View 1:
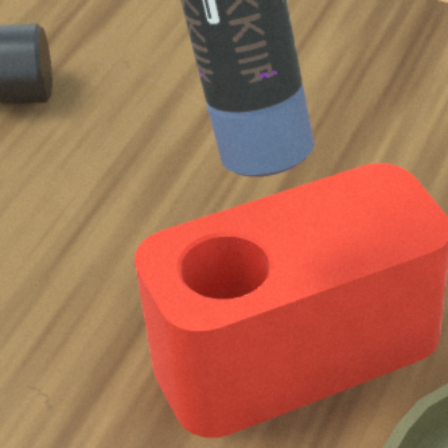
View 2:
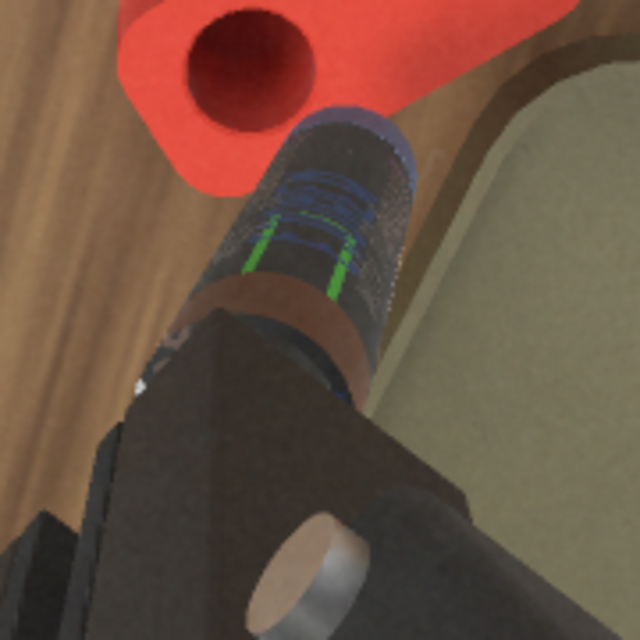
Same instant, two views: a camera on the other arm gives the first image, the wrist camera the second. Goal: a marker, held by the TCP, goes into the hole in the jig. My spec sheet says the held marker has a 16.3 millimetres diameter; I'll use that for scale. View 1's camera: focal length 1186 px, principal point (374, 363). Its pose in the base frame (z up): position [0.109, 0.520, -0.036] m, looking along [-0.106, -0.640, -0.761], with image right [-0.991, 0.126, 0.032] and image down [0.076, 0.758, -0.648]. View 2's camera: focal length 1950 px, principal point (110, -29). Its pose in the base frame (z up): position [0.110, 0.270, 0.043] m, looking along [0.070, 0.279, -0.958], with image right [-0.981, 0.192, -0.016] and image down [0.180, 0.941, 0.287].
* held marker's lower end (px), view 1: (268, 155)
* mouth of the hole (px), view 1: (225, 264)
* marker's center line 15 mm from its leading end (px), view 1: (250, 74)
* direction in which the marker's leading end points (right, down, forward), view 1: [0.14, 0.78, 0.61]
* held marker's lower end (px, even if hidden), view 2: (347, 172)
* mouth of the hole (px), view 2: (251, 72)
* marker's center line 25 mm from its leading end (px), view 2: (327, 221)
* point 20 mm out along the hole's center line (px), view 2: (260, 129)
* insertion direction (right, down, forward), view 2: [0.02, -0.29, 0.96]
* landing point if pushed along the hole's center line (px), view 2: (324, 86)
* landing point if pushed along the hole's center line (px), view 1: (273, 275)
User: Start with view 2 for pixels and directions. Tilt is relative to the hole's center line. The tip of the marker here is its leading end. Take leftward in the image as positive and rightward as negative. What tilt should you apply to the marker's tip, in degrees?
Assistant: 8°
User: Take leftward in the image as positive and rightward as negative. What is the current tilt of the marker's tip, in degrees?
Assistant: -8°
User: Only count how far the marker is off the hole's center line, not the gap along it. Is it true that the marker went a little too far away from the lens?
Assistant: Yes
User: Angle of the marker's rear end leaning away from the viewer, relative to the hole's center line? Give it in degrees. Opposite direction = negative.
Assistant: -13
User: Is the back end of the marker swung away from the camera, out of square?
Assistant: No
